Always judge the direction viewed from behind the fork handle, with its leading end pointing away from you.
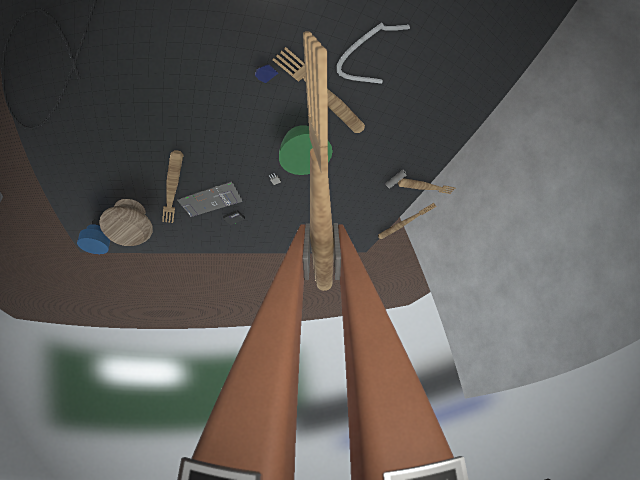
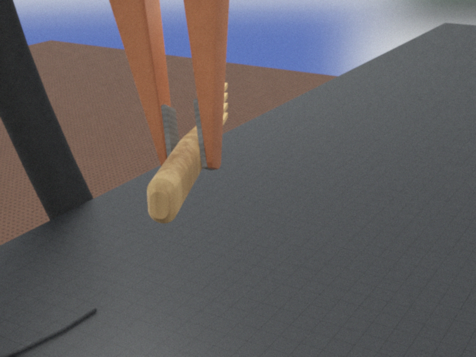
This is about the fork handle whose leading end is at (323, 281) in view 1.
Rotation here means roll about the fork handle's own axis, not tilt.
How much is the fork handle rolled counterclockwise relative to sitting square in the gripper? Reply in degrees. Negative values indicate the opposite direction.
12

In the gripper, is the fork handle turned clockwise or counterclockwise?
counterclockwise
